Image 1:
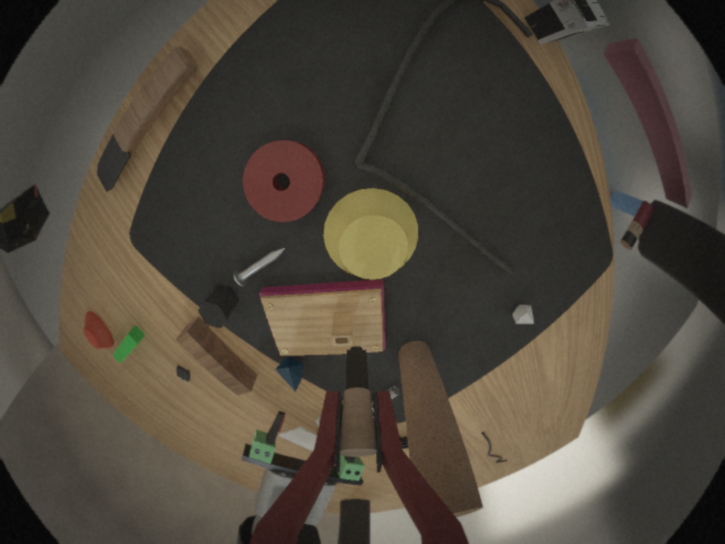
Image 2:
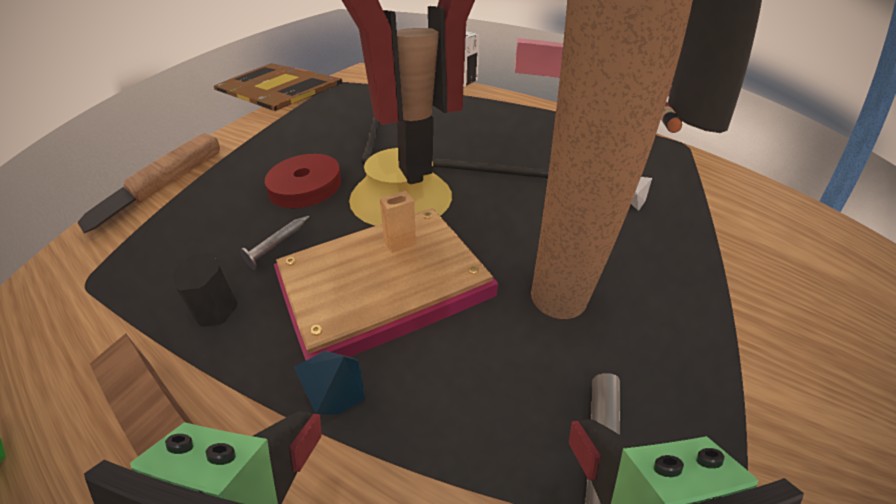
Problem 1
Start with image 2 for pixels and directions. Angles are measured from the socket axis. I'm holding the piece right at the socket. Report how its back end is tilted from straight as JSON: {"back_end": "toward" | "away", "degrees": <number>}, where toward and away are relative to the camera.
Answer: {"back_end": "toward", "degrees": 3}
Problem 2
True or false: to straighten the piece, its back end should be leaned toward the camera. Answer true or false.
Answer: false
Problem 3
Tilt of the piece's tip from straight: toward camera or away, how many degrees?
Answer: Away, 3°
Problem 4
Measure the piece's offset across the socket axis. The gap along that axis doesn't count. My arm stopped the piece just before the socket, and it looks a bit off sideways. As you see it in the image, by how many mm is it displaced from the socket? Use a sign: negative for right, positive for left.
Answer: -7 mm
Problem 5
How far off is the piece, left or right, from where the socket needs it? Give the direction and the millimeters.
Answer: 7 mm right
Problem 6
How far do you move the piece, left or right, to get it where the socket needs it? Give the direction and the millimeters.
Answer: 7 mm left
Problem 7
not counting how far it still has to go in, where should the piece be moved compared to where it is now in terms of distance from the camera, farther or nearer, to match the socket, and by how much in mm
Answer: nearer, 3 mm
